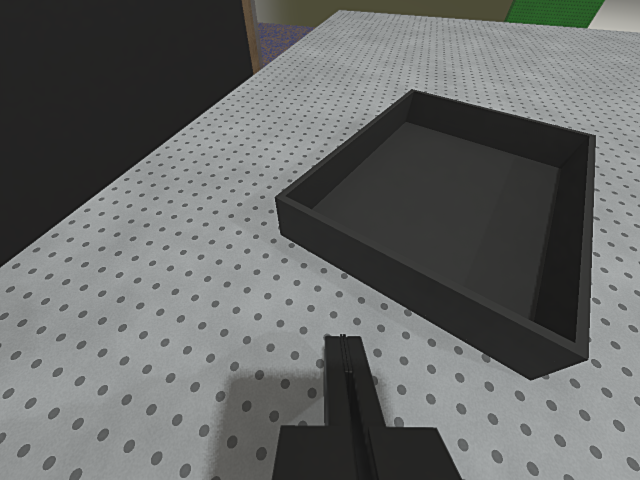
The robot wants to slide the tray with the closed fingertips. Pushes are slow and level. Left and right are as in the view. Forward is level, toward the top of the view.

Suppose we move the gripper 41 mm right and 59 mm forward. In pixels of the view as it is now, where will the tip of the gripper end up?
[409, 246]

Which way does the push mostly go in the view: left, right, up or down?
up

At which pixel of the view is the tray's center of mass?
[445, 189]

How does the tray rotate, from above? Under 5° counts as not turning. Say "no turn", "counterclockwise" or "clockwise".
no turn

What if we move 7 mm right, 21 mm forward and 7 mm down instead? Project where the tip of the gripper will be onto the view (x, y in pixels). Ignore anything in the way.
[351, 317]

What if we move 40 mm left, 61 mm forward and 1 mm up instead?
[263, 240]

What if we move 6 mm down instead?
[341, 362]
